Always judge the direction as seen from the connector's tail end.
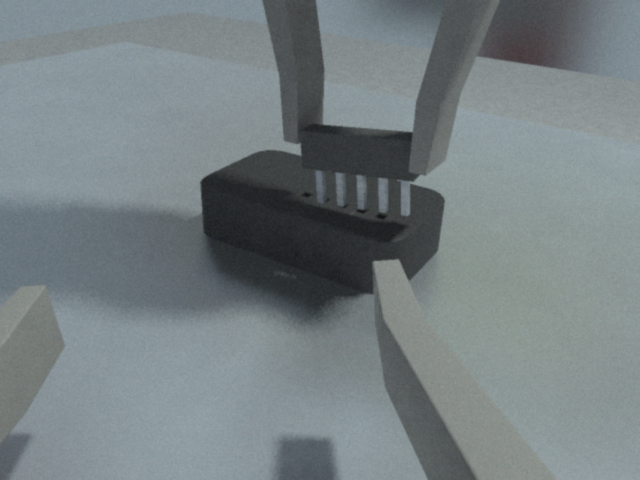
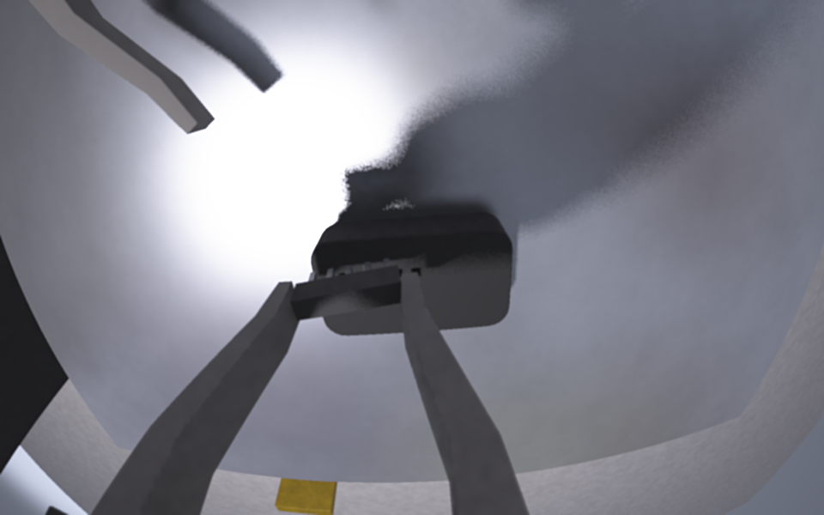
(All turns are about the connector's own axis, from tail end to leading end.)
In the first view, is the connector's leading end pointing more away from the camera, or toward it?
Away

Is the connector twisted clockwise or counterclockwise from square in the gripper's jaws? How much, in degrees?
Counterclockwise, 3.9°

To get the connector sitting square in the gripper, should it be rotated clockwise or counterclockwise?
Clockwise
